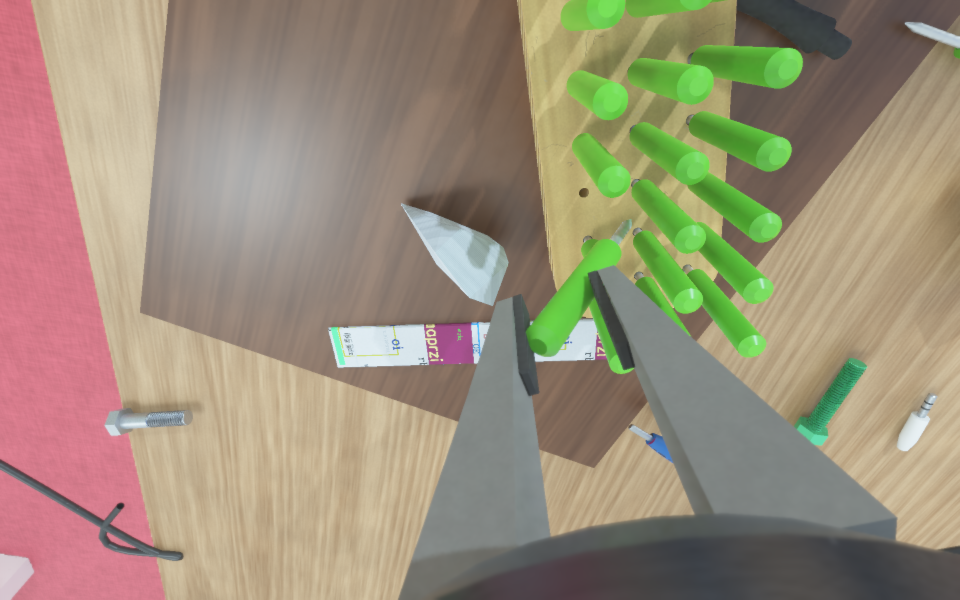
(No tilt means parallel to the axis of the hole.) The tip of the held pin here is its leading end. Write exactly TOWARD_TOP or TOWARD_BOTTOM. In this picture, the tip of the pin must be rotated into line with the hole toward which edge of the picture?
TOWARD_BOTTOM
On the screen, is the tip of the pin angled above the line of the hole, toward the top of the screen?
Yes
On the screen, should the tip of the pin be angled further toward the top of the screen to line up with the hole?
No
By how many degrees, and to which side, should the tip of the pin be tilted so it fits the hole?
28° to the left
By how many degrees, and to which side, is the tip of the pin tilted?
28° to the right
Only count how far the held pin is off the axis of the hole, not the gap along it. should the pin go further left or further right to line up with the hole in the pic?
further left
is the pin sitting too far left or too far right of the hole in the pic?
too far right
